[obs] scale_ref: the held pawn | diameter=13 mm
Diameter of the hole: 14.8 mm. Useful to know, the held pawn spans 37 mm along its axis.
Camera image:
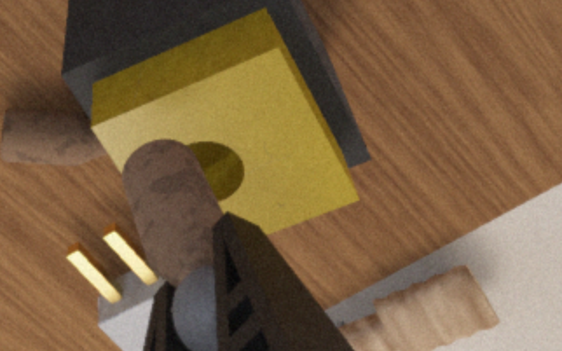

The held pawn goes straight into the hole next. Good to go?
No. Tilt the held pawn's back end 12° left and 4° farther from the camera, pivoting on its leading end. Move the held pawn 7.8 mm right and 12.6 mm farther from the camera. Then slide it straight in.

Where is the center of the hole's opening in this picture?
(204, 173)

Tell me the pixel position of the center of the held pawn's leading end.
(159, 171)

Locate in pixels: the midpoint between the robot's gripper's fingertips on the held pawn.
(205, 261)

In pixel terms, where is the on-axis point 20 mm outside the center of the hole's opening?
(216, 256)

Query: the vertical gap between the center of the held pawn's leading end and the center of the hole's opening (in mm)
13.1

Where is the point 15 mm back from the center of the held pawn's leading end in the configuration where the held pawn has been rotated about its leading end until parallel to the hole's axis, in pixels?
(164, 238)

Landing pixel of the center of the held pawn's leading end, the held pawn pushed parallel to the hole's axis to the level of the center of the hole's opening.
(155, 121)
